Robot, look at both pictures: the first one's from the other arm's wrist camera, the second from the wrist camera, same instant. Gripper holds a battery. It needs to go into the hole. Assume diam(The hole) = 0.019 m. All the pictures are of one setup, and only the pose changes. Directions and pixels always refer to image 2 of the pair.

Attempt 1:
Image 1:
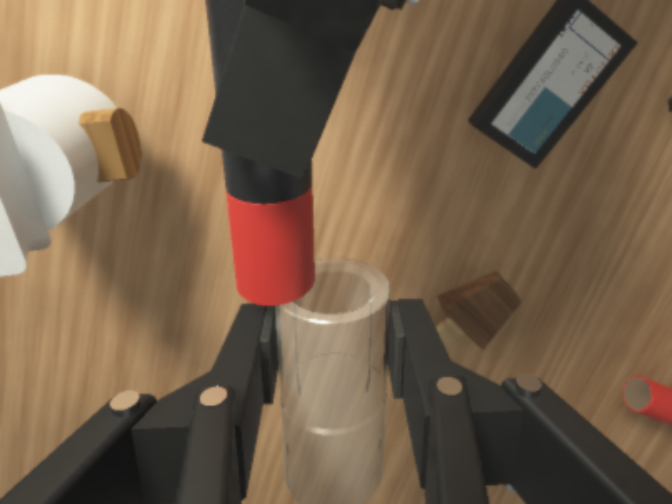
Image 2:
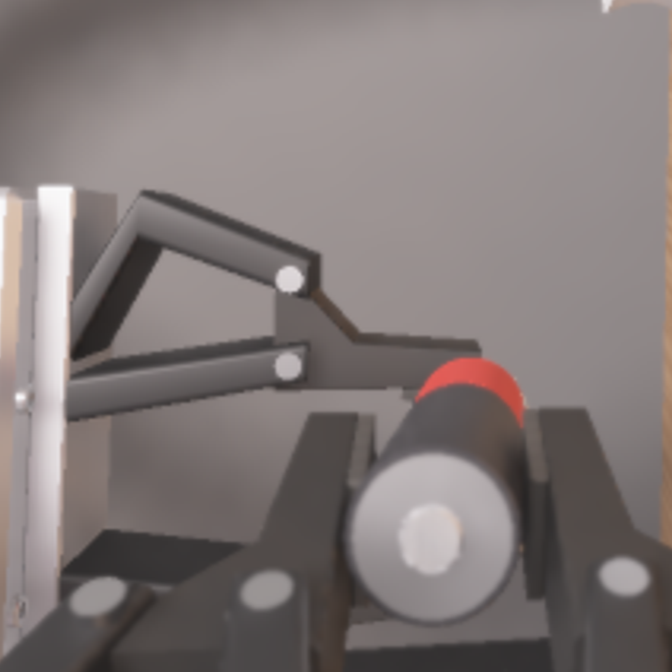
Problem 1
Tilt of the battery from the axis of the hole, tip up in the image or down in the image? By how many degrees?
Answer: 0°
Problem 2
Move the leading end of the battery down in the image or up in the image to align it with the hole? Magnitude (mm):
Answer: down, 13.4 mm
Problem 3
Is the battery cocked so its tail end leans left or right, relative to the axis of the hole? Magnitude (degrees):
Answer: left, 5°
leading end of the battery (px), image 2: [471, 410]

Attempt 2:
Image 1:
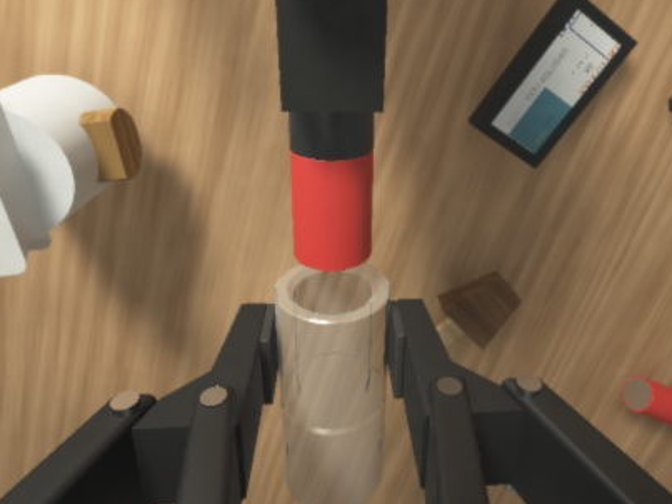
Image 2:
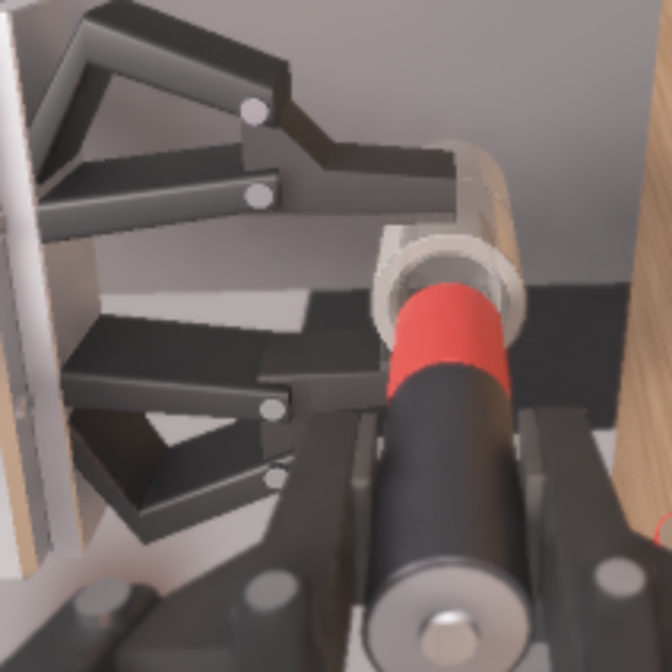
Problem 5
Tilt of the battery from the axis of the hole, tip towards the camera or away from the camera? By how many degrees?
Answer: 0°
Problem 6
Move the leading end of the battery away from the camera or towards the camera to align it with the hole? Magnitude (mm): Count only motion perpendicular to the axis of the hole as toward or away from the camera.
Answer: 0.0 mm
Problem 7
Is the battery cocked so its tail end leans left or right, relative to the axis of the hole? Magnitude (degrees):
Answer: 0°
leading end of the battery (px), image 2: [449, 331]

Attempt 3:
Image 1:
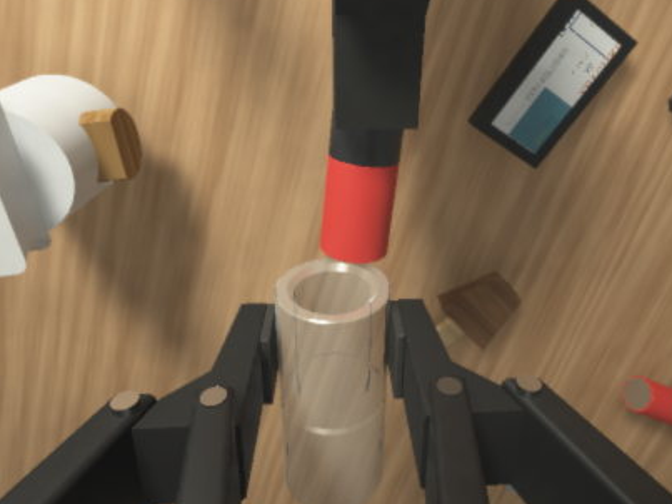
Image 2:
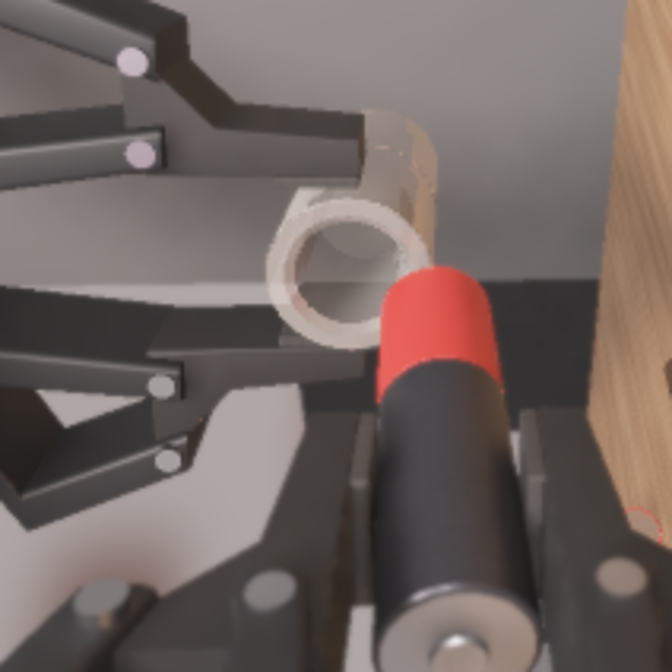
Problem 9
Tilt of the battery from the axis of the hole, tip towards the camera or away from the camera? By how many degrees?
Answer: towards, 5°
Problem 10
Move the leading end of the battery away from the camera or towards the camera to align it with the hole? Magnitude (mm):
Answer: towards, 3.7 mm
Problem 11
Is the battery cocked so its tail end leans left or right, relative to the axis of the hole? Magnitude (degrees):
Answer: right, 4°
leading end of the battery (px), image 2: [435, 312]

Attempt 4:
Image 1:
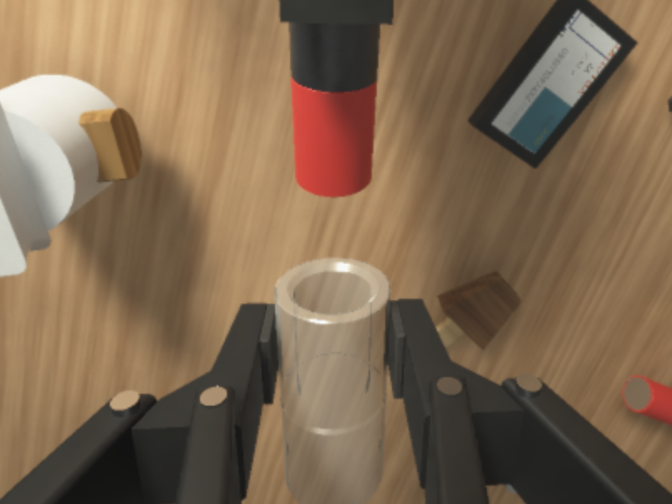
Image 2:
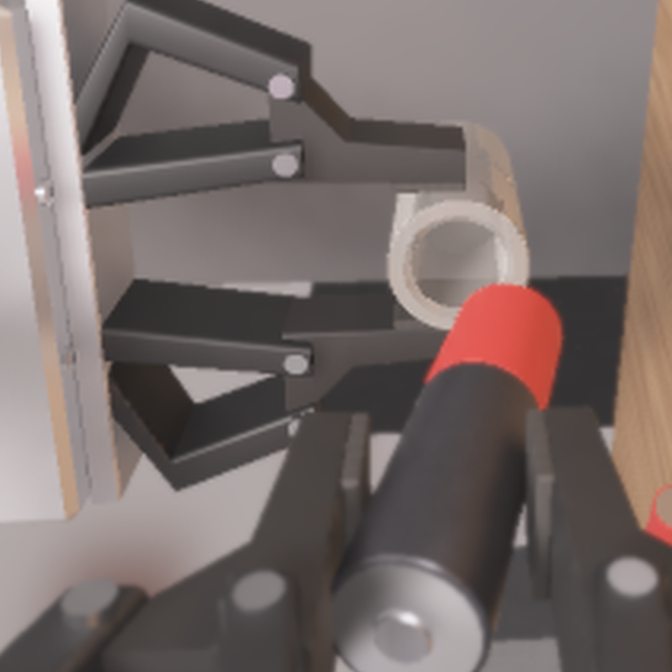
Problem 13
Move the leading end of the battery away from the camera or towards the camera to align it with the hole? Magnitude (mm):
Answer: towards, 1.0 mm
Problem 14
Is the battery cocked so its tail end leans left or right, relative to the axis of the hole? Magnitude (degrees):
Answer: left, 13°
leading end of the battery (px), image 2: [509, 331]

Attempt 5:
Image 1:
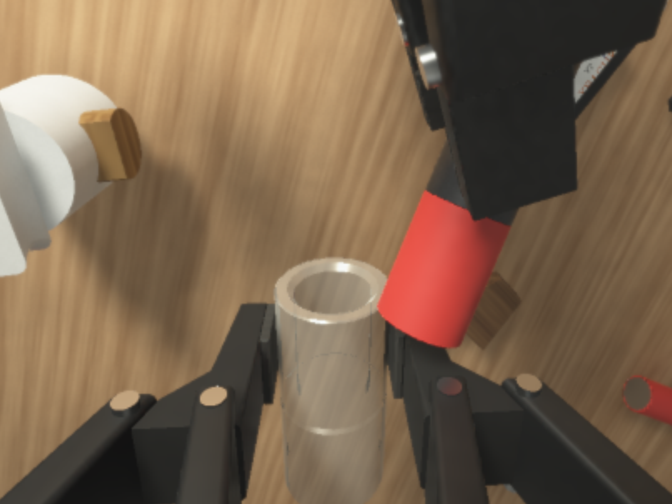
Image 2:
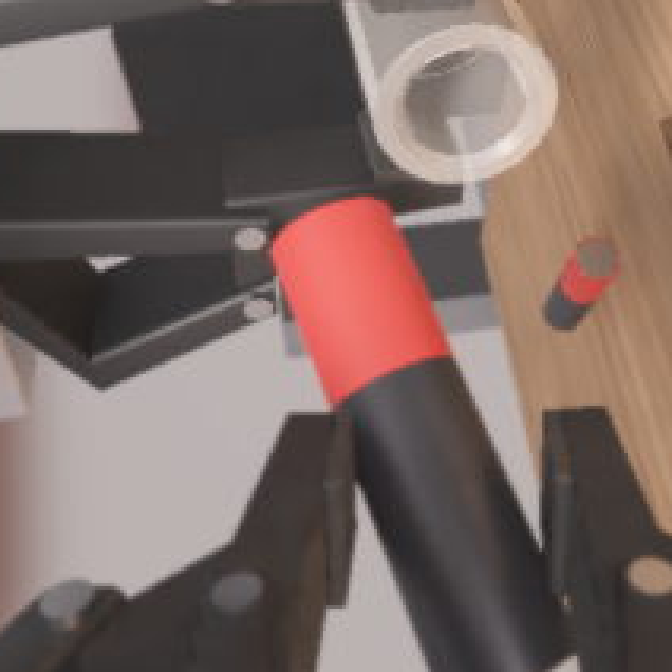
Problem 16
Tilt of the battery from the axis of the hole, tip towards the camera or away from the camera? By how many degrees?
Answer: towards, 25°
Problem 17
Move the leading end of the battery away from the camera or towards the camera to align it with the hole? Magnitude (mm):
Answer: towards, 12.4 mm
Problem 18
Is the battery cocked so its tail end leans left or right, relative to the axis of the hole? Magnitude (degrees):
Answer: right, 9°
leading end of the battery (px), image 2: [331, 230]
